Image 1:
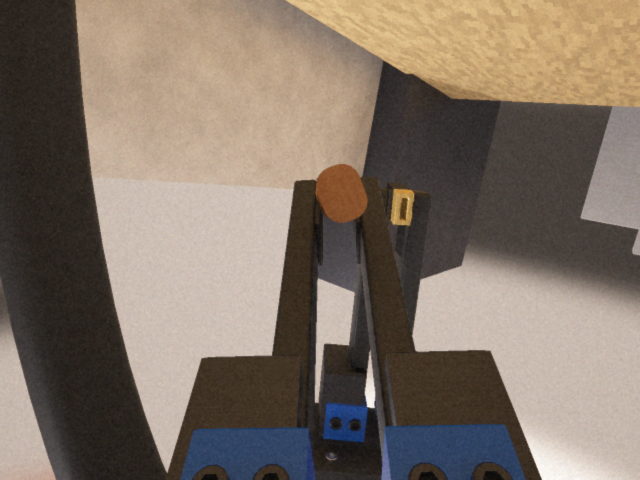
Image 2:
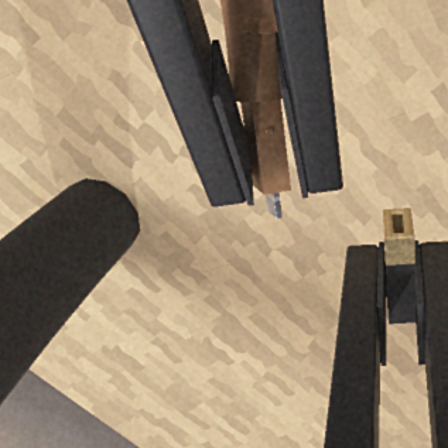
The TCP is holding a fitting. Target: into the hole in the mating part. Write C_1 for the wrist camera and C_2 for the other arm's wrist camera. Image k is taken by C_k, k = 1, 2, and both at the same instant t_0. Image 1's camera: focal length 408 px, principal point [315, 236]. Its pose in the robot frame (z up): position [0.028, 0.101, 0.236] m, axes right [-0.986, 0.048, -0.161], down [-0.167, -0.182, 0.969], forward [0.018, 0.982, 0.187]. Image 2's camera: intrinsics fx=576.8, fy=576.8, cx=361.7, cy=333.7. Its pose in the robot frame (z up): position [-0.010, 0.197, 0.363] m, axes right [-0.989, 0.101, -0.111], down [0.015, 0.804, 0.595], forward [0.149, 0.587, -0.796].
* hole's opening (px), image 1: [403, 209]
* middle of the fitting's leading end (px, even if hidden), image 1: [332, 200]
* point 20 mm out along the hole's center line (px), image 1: [415, 222]
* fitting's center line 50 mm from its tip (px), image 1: [341, 193]
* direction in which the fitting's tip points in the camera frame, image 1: [0.00, -0.06, 1.00]
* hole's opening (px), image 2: [398, 221]
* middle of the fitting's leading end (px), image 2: [275, 214]
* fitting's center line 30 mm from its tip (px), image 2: [255, 63]
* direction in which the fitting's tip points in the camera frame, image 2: [0.06, 0.88, 0.48]
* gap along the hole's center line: 2.4 mm
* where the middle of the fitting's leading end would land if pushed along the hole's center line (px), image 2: [276, 224]
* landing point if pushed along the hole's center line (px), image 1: [331, 199]

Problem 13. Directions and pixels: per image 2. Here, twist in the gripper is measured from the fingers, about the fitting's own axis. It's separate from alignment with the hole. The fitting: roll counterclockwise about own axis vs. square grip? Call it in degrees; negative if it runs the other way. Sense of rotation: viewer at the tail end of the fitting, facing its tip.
+18

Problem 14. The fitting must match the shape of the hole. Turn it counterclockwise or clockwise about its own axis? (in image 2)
clockwise

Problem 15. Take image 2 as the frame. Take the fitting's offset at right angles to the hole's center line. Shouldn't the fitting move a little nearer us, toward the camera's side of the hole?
Yes

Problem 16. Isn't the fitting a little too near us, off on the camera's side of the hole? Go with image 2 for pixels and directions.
No

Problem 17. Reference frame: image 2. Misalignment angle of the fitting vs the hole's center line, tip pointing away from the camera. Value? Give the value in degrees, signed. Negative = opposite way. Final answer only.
-13

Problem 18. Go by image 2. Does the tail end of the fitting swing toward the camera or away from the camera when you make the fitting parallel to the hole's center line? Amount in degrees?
toward, 13 degrees

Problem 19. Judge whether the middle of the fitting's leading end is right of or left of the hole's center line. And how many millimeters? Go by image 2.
left, 26.4 mm

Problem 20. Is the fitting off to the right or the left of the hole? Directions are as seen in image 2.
It's off to the left.
